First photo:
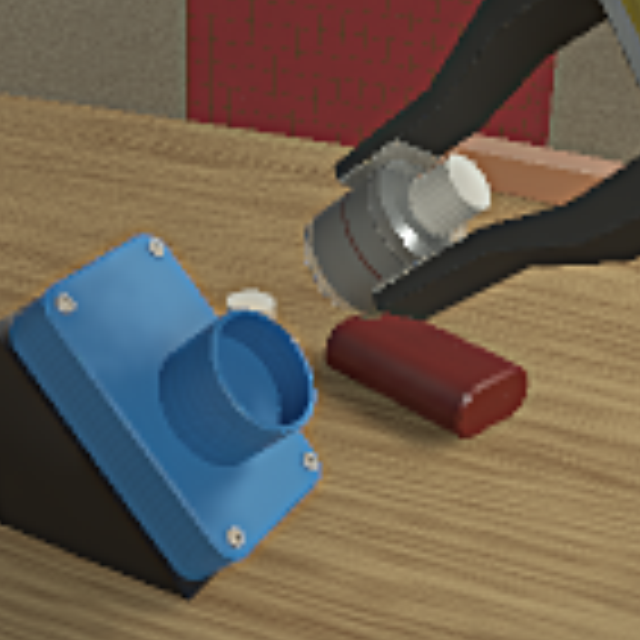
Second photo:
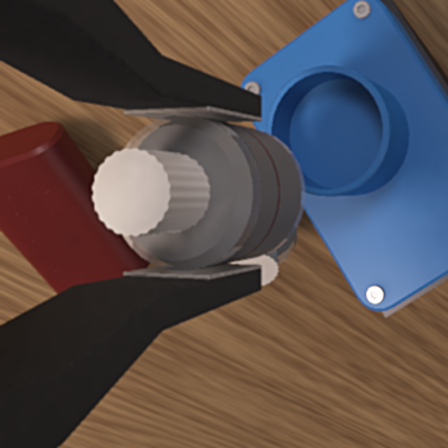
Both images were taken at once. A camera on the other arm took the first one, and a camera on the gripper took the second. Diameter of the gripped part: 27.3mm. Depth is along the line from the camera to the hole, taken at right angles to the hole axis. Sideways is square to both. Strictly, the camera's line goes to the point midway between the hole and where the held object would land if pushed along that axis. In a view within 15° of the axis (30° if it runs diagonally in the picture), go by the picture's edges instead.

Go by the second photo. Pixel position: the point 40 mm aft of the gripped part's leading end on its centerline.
(131, 192)
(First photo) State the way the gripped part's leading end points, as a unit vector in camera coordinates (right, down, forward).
[-0.60, 0.44, 0.66]
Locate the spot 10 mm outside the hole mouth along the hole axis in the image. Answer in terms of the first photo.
(293, 350)
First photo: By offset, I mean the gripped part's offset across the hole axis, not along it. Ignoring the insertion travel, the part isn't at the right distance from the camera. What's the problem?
It's too far from the camera.
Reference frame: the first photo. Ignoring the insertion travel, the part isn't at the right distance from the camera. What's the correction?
Bring it closer to the camera.
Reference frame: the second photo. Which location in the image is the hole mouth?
(326, 130)
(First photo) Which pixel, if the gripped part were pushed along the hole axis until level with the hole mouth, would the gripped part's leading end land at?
(277, 315)
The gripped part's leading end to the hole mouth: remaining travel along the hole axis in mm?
23.2 mm
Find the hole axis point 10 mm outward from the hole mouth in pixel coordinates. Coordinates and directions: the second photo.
(310, 126)
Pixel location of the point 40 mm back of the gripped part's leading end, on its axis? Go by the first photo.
(468, 181)
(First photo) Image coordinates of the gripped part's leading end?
(342, 270)
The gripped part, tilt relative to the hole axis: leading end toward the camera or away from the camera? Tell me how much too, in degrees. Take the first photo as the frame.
away, 1°
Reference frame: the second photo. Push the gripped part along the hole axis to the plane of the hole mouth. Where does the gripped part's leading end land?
(291, 193)
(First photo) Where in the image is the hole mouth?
(265, 369)
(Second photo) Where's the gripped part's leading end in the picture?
(248, 193)
